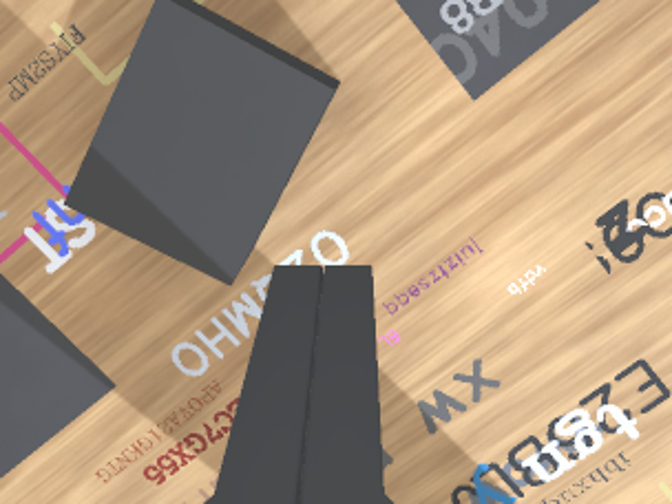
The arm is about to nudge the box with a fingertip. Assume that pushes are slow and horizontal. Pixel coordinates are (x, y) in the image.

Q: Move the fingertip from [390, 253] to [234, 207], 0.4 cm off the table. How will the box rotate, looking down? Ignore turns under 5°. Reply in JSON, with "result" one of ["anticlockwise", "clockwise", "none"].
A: {"result": "clockwise"}
